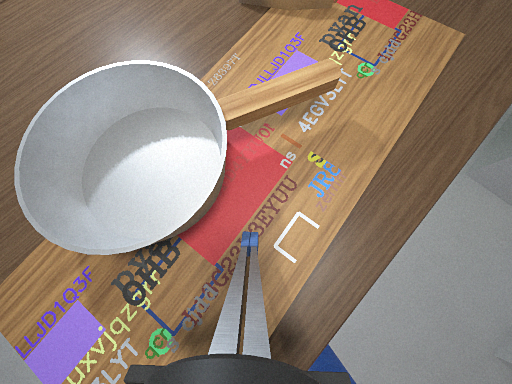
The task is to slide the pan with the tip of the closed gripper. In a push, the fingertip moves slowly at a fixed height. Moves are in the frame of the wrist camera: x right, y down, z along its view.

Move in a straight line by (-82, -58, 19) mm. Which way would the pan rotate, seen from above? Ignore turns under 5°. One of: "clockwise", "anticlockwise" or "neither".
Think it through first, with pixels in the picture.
The push goes from (250, 237) to (162, 169).
In the picture, it goes mostly left.
The center of mass is at (151, 159).
The push's line passes through the center of mass.
Pushing left, through the center of mass, slides it with almost no turn.
Answer: neither
